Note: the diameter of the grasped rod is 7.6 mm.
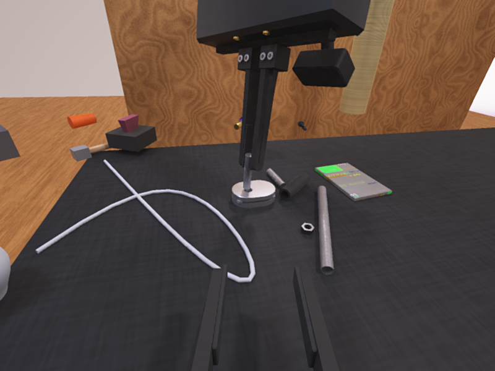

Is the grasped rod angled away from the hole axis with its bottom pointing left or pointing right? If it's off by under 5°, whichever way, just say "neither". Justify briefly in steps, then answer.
Bottom at [246, 187]
30 mm back along its center line: [248, 161]
If it were straight, that would be at [247, 160]
The difference has a component of 1.1 px right
At about 1.06 px/mm, that's 1.1 / 1.06 = 1.0 mm
Its rear end leans asin(1.0 / 30) = 2° that way, so its bottom points left
Final answer: neither
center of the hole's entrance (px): [248, 189]
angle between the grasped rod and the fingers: 18°
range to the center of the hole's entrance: 24.9 cm
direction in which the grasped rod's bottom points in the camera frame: [-0.06, 0.80, 0.59]
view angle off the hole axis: 58°
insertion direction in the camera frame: [-0.03, 0.86, 0.52]
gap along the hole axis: 2.7 mm
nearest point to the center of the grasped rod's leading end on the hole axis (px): [248, 187]
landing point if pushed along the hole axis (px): [246, 189]
